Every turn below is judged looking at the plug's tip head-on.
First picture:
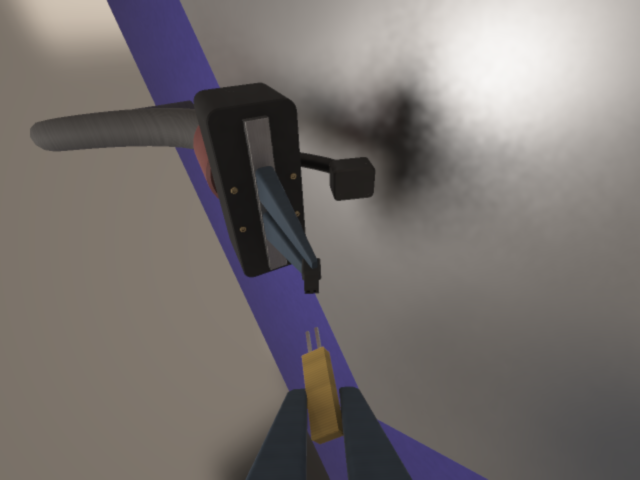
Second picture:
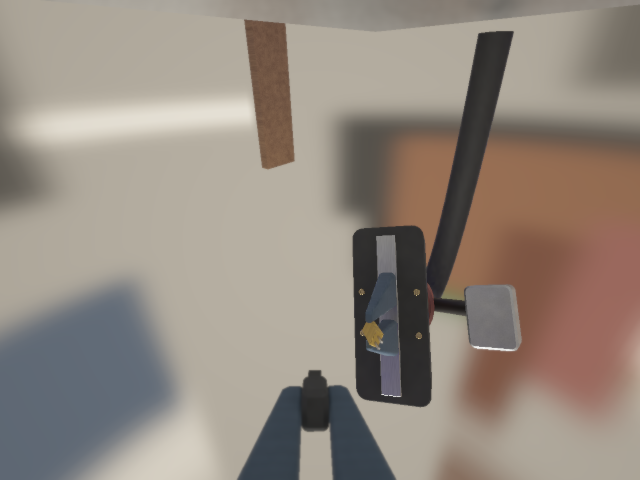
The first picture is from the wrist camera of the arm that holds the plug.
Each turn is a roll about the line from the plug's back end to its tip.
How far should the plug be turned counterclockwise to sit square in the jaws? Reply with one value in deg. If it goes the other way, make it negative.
26
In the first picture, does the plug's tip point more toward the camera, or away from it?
Away
